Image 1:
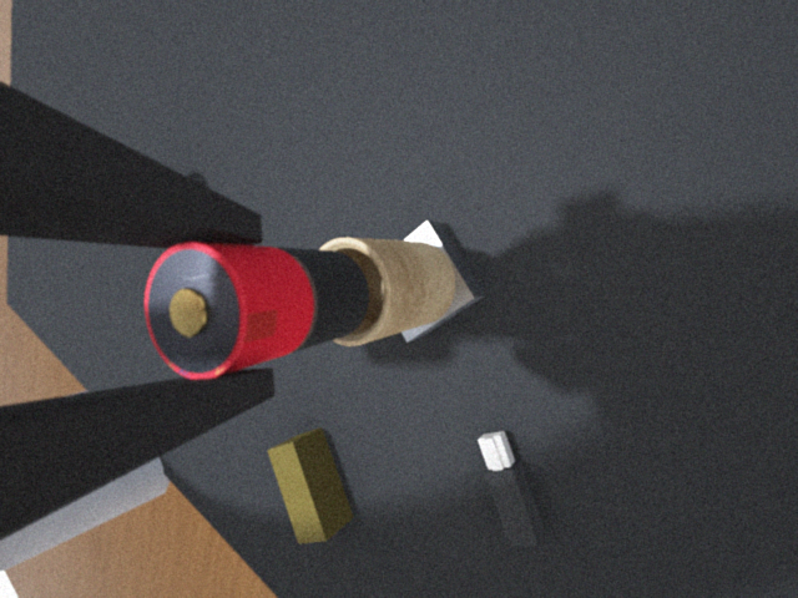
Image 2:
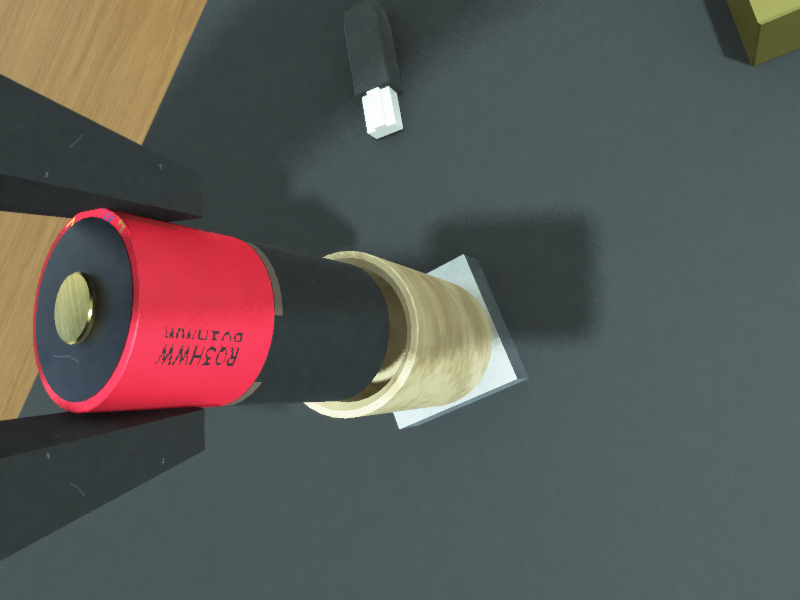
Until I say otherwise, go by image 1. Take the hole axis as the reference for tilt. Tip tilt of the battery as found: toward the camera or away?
As found, the tip is tilted 10° away from the camera.
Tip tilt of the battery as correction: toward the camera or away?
As correction, the tip should be tilted 10° toward the camera.
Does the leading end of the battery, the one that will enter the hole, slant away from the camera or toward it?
away
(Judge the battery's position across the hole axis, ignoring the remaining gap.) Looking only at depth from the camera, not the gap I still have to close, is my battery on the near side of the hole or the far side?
It's on the far side.
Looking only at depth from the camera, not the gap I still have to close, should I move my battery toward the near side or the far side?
Toward the near side.
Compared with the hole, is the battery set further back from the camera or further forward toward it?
Further back
